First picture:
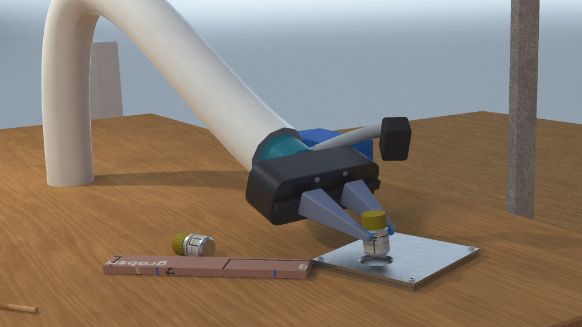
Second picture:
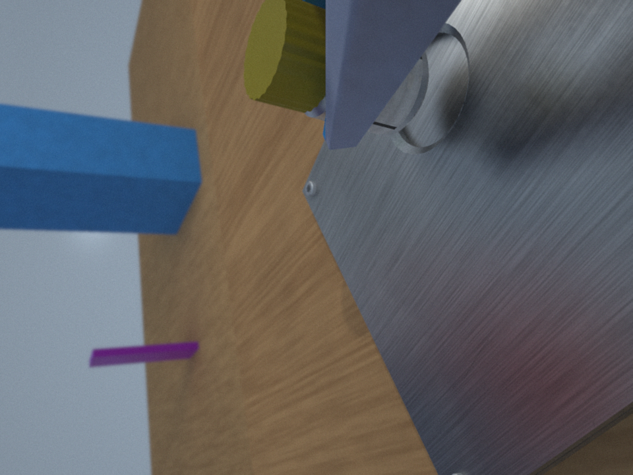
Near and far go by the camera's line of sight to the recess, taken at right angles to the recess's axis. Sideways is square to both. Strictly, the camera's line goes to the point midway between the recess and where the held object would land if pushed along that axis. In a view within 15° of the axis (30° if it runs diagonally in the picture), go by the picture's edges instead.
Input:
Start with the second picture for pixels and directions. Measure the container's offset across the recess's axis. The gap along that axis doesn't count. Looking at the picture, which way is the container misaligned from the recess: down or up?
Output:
Down

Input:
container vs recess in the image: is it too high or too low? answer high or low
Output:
low

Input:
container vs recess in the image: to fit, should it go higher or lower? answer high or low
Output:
high

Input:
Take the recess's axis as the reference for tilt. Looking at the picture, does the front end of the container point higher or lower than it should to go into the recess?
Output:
lower

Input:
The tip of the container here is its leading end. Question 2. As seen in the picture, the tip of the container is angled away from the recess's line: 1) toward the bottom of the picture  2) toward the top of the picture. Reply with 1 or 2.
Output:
1

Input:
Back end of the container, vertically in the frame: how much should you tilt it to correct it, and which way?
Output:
4°, down
